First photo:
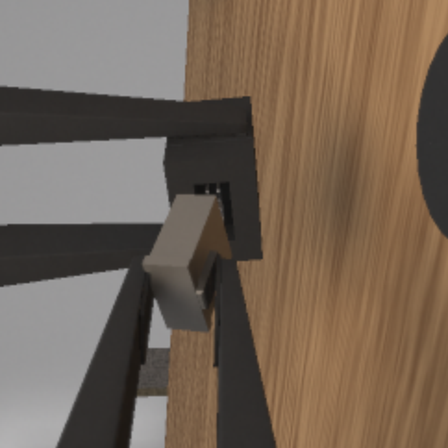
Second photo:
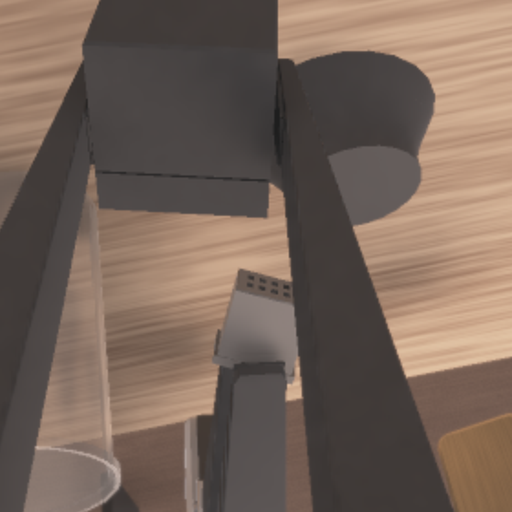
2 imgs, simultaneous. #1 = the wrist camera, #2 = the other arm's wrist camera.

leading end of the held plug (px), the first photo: (205, 224)
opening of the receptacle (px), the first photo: (214, 213)
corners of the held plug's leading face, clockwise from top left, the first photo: (177, 193), (216, 194), (232, 254), (195, 252)
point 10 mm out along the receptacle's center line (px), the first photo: (214, 236)
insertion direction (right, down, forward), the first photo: [0.02, -0.52, 0.85]
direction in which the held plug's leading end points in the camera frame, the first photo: [0.27, -0.69, 0.68]
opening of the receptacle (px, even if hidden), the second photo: (188, 170)
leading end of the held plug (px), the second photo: (274, 287)
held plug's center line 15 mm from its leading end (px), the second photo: (256, 347)
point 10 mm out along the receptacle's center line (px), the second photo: (189, 210)
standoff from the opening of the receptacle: 31 mm
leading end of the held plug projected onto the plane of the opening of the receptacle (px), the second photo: (283, 173)
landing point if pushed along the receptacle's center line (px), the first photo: (209, 148)

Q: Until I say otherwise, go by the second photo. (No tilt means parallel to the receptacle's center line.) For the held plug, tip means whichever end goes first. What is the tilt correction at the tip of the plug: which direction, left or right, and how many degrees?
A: Left, 11.9°

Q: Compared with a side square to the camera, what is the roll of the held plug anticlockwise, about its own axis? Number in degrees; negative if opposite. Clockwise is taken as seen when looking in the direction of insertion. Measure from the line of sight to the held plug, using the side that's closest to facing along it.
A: -8.4

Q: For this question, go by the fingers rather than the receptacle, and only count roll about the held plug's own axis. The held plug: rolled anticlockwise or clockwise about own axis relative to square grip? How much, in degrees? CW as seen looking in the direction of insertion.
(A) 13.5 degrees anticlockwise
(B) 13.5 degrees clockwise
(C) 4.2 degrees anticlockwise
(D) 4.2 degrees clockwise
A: A

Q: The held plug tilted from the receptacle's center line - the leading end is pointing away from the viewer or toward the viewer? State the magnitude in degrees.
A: away, 15.7 degrees

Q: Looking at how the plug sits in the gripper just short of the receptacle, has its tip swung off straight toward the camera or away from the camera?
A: Its tip has swung 15.7° away from the camera.

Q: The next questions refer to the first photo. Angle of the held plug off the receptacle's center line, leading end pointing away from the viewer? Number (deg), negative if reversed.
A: -14.1

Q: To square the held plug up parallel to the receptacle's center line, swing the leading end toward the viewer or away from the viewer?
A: away
